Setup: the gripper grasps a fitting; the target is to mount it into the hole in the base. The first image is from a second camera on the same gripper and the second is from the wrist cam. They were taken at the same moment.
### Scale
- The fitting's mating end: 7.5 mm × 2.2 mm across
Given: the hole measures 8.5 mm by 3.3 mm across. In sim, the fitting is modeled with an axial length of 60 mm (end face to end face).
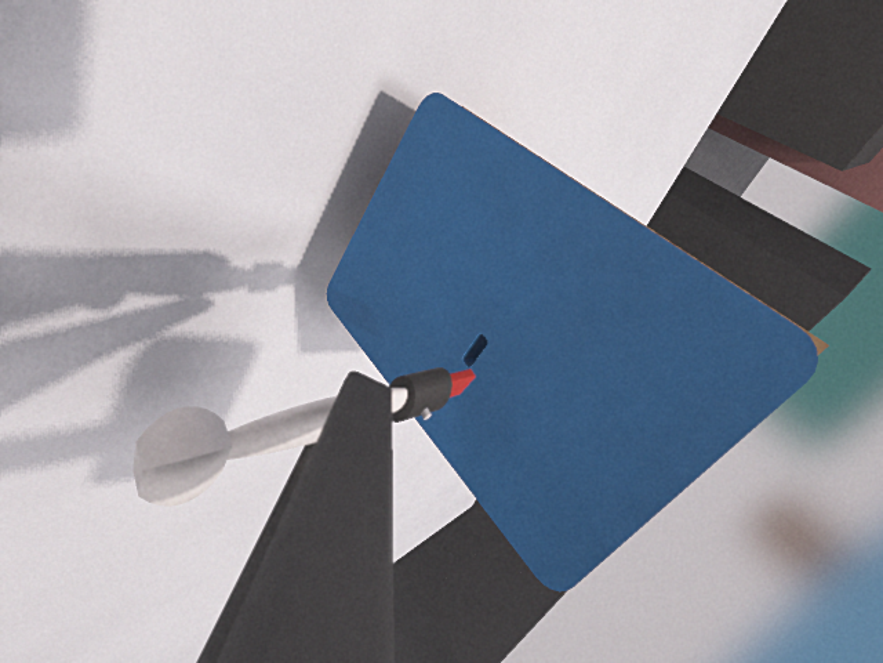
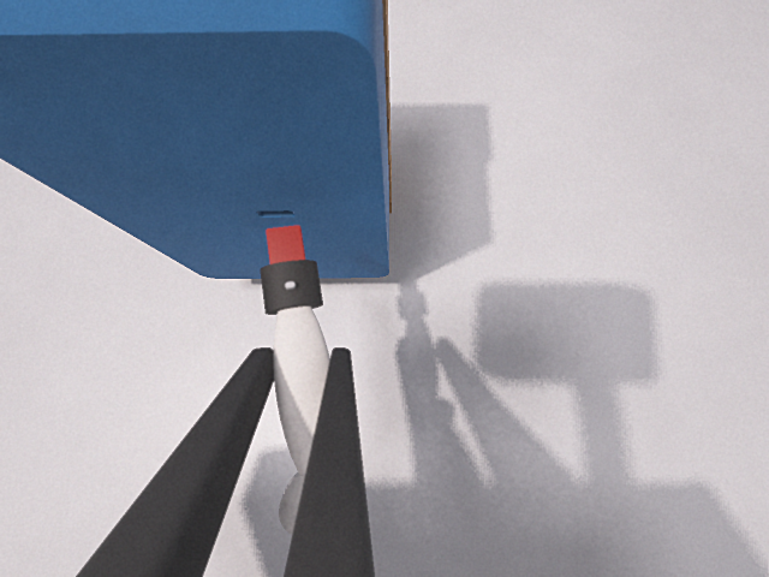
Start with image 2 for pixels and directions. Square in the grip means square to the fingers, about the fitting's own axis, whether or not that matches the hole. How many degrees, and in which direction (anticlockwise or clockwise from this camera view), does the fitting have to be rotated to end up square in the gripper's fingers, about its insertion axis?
9°, anticlockwise
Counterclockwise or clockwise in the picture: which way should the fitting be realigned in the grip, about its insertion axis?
counterclockwise
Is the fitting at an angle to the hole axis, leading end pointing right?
no
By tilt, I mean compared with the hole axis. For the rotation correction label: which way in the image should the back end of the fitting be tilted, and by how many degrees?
Left, 11°
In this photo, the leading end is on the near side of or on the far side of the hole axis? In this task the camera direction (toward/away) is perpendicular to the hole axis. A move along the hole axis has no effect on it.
near side
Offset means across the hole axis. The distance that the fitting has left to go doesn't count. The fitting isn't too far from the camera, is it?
No, it isn't.
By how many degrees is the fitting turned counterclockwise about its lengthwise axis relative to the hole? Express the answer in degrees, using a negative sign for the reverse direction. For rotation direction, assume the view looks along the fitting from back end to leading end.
-10
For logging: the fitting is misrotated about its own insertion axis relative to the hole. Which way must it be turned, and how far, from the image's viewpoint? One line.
counterclockwise 10 degrees
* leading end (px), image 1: (465, 381)
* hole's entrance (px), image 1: (474, 350)
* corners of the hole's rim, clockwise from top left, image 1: (479, 332), (488, 341), (469, 368), (461, 359)
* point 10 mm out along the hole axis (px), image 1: (448, 352)
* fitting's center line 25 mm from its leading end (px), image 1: (369, 407)
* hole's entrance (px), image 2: (276, 214)
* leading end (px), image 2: (283, 228)
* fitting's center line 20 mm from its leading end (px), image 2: (295, 317)
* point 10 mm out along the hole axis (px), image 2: (272, 253)
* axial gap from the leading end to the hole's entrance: 6 mm
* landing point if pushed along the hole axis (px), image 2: (285, 203)
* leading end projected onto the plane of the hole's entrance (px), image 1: (480, 379)
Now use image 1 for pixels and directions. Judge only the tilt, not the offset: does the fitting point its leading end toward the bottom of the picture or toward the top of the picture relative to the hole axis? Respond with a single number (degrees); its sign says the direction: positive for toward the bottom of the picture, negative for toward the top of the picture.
-5
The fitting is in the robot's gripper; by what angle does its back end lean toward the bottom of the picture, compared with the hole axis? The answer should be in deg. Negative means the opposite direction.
5
